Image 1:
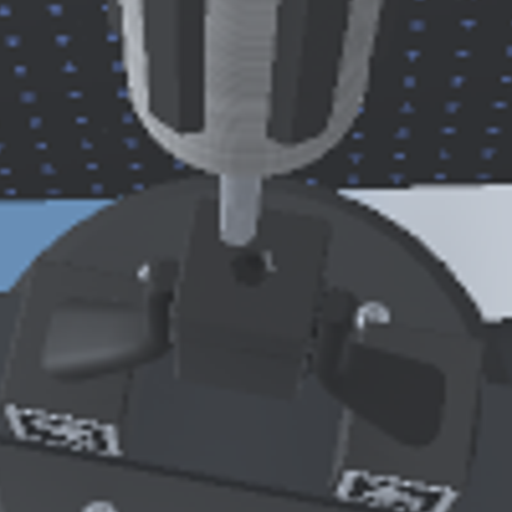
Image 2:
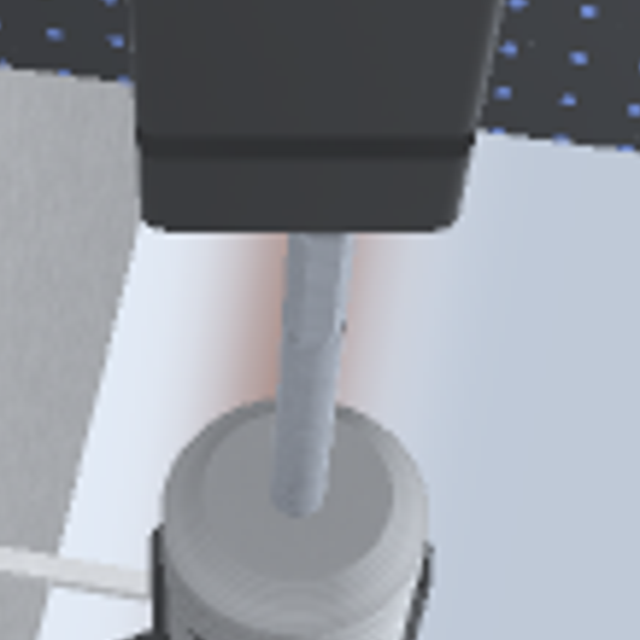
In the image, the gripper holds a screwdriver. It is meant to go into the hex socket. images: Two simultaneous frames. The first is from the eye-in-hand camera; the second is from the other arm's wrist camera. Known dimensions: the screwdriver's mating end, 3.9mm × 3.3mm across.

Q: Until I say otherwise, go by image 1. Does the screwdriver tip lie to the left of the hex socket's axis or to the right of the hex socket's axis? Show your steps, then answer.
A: Leading end at [237, 231], hex socket at [252, 267]
Gap along the axis ≈ 8.6 mm
Pushed straight in, it lands at [236, 262]
Its miss has a component of 16.5 px to the left
Scale that way ≈ 9.14 px/mm
Offset = 16.5 / 9.14 = 1.8 mm
=> Left

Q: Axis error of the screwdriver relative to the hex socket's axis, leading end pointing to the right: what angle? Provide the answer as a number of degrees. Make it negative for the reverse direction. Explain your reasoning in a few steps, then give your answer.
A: Leading end at [237, 231]
30 mm back along its center line: [245, 94]
If it were straight, that would be at [245, 94]
The difference has a component of 0.0 px to the left
At about 11.69 px/mm, that's 0.0 / 11.69 = 0.0 mm
Its tail end leans asin(0.0 / 30) = 0° that way
=> 0

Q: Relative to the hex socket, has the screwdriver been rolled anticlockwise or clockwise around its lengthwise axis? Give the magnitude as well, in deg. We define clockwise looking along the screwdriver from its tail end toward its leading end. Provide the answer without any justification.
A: Clockwise, 4°

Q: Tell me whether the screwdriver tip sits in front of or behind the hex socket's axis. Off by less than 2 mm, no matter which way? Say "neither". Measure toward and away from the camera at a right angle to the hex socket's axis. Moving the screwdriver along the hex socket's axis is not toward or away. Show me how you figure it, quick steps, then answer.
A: Image 1: leading end at [237, 231], hex socket at [252, 267]
Image 2: leading end at [323, 217], hex socket at [297, 113]
Let g be the gap along the axis, d the offset away from image 1's camera, and s the offset to the right in image 1
s ≈ -1.8 mm
In image 1 it looks 3.6 mm out along the axis: 0.37 g + 0.93 d + 0.01 s = 3.6
In image 2 it looks 5.3 mm out along the axis: 0.65 g - 0.76 d - 0.03 s = 5.3
Solving: g = 8.6 mm, d = 0.5 mm
=> neither

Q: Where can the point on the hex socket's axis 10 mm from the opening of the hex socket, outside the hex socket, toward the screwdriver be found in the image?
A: [255, 231]

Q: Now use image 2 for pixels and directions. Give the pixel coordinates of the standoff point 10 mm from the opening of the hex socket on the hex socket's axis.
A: [288, 236]

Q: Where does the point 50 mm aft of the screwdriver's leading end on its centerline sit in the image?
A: [286, 601]

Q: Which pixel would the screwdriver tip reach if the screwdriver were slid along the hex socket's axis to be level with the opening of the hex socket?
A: [334, 108]
